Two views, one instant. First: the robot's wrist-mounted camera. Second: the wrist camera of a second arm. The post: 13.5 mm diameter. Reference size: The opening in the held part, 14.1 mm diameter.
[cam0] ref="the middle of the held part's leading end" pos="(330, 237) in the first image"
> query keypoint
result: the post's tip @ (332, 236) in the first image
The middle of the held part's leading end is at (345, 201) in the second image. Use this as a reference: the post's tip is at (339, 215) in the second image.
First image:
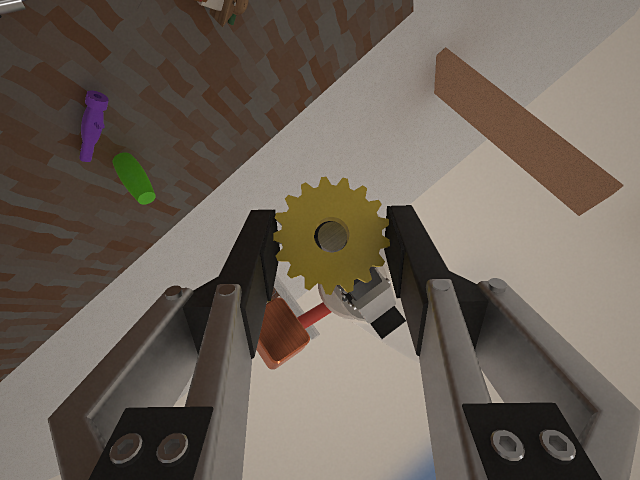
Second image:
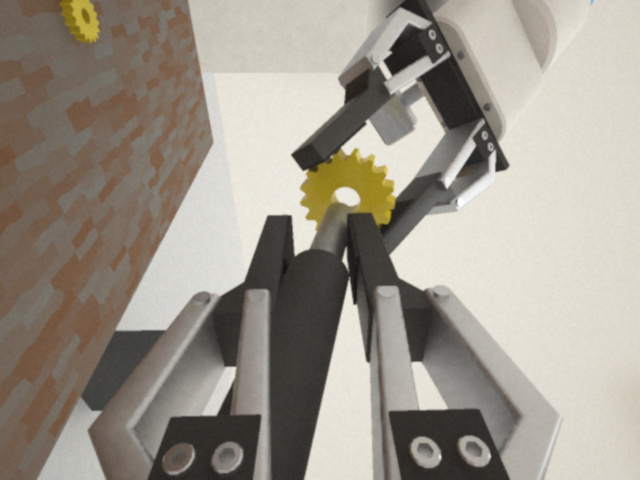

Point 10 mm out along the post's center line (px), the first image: (332, 233)
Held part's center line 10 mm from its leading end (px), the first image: (331, 234)
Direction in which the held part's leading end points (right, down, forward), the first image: [-0.01, 0.10, 0.99]
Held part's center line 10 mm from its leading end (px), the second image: (348, 193)
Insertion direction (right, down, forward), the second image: [-0.20, 0.51, -0.84]
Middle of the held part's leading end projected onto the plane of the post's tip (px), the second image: (341, 212)
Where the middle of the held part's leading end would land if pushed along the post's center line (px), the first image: (330, 240)

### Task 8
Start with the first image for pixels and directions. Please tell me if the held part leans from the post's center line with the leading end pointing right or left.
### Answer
Left

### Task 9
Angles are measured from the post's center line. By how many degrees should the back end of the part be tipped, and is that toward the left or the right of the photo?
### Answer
2°, toward the left.

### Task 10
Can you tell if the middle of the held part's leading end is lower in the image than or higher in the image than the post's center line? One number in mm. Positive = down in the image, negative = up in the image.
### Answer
1.9

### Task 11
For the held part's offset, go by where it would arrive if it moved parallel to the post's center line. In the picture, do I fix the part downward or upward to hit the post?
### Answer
Fix it upward in the picture.

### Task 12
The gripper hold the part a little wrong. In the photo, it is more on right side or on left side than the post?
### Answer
Left side

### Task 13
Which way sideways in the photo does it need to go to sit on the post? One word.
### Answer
right

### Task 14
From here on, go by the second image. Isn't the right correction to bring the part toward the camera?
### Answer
No

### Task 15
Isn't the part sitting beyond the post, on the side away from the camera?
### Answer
No
